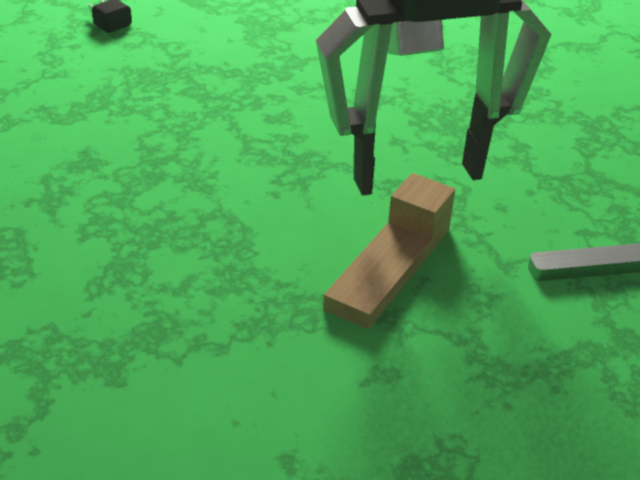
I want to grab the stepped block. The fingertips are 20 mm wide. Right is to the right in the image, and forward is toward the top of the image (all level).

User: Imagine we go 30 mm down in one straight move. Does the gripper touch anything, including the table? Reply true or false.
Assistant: false
